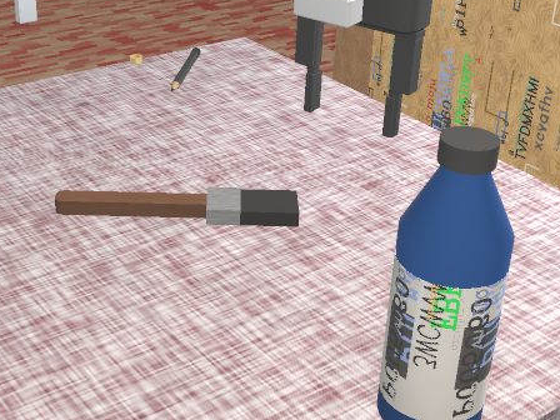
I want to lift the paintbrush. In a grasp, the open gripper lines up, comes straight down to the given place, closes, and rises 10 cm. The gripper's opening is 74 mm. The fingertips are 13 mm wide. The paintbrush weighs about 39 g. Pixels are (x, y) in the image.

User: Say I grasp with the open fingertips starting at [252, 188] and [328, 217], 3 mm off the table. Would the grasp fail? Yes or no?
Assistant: Yes
